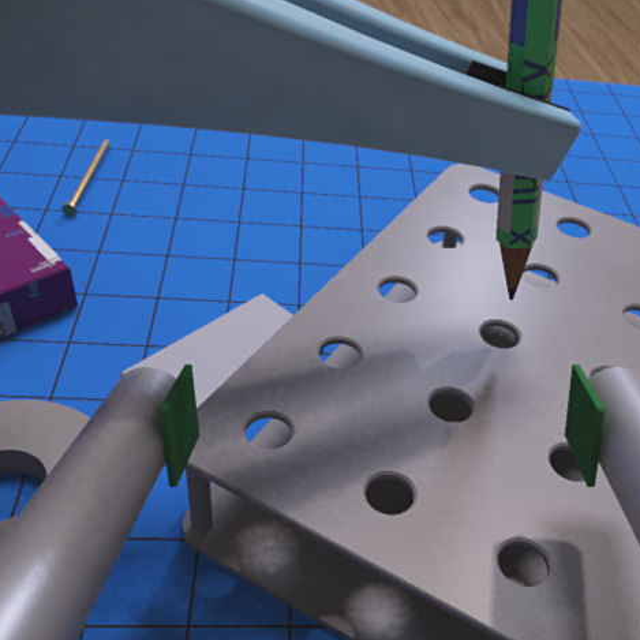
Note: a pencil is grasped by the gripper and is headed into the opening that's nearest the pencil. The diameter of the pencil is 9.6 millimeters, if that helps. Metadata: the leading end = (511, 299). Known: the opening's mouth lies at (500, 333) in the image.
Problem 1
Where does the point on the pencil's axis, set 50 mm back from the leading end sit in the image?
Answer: (528, 92)
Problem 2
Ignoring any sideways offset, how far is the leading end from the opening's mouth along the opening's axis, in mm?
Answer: 11 mm
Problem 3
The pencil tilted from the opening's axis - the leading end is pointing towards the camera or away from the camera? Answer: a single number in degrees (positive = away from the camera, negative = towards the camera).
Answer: -3
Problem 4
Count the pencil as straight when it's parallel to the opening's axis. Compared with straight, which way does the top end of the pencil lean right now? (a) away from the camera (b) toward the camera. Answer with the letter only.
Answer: a
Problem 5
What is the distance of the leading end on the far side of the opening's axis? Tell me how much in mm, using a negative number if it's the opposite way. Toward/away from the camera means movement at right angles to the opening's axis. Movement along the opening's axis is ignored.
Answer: 0
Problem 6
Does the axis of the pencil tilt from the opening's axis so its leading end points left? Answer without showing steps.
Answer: no
